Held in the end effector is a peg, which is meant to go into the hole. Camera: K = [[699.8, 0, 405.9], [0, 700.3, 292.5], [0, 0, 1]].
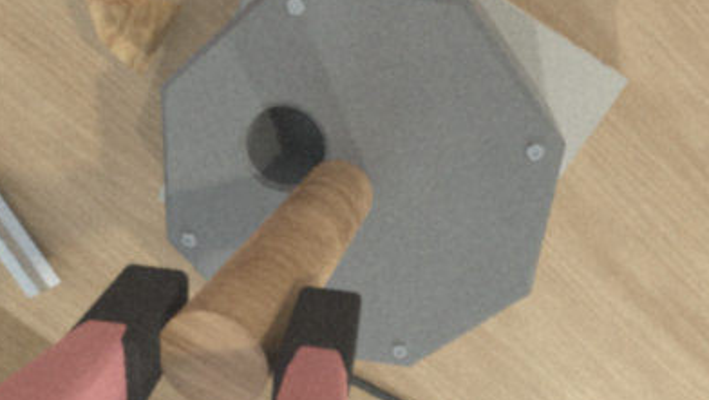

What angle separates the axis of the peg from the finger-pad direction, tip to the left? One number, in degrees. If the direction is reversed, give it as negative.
-7
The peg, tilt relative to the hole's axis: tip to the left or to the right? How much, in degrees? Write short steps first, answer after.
Tip at (339, 193)
50 mm back along its center line: (278, 273)
If it were straight, that would be at (296, 277)
The difference has a component of 17.5 px to the left
At about 5.04 px/mm, that's 17.5 / 5.04 = 3.5 mm
Its tail end leans asin(3.5 / 50) = 4° that way, so its tip points to the right
Answer: 4 deg right
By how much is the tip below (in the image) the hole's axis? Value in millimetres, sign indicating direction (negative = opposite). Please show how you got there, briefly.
Tip at (339, 193), hole at (284, 148)
Gap along the axis ≈ 0.8 mm
Pushed straight in, it lands at (339, 192)
Its miss has a component of 43.0 px toward the bottom of the picture
Scale that way ≈ 3.79 px/mm
Offset = 43.0 / 3.79 = 11.3 mm
Answer: 11.3
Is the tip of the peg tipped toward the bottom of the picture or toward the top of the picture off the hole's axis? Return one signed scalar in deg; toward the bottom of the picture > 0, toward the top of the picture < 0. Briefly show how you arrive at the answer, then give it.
Tip at (339, 193)
50 mm back along its center line: (278, 273)
If it were straight, that would be at (296, 277)
The difference has a component of 3.2 px toward the top of the picture
At about 4.63 px/mm, that's 3.2 / 4.63 = 0.7 mm
Its tail end leans asin(0.7 / 50) = 1° that way, so its tip points toward the bottom of the picture
Answer: 1
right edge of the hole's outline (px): (324, 149)
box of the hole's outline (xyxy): [244, 107, 324, 186]
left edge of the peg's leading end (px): (305, 191)
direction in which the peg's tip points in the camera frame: [0.15, -0.44, 0.89]
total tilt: 4 deg
